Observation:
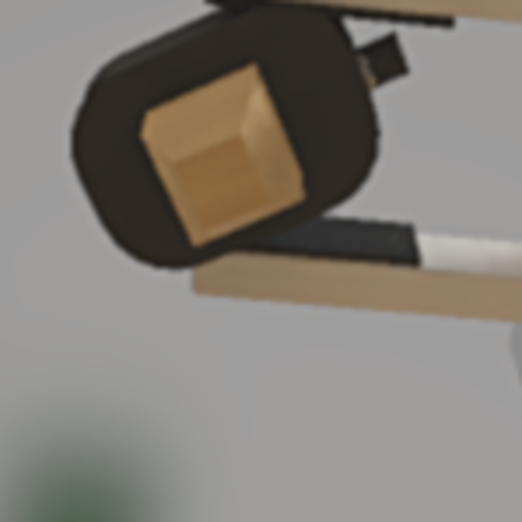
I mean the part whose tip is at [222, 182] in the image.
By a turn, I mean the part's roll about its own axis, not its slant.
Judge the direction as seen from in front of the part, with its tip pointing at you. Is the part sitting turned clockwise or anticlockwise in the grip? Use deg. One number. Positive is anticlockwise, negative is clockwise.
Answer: 28.1
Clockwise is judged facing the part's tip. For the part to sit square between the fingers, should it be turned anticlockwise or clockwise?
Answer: clockwise
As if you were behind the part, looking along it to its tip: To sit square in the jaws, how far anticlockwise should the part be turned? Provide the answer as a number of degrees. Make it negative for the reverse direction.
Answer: 28.1
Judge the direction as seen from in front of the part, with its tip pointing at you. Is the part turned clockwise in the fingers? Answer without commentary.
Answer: no
